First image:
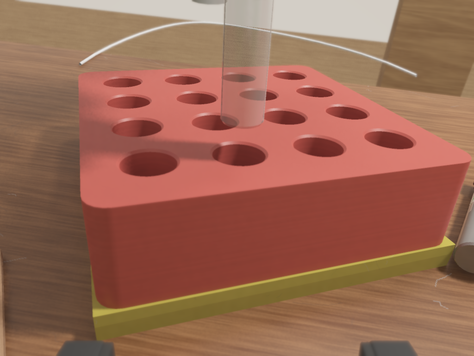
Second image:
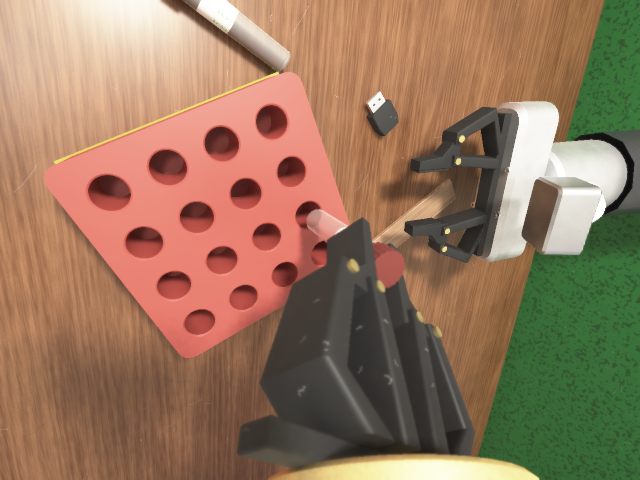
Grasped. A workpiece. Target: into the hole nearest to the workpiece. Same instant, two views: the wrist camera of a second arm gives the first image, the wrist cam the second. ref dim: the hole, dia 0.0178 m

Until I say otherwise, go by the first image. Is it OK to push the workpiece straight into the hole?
Yes. It's lined up and straight, so push it straight in.
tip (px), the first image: (241,121)
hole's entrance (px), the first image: (239,152)
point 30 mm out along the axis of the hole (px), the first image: (244,61)
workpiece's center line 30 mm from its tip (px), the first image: (247,22)
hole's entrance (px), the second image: (309,215)
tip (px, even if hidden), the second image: (316,220)
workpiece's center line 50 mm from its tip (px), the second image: (358,249)
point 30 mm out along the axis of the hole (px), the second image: (329,230)
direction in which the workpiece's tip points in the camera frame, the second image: [-0.41, -0.33, 0.85]
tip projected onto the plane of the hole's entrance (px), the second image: (309,215)
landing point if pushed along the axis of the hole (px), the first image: (240,153)
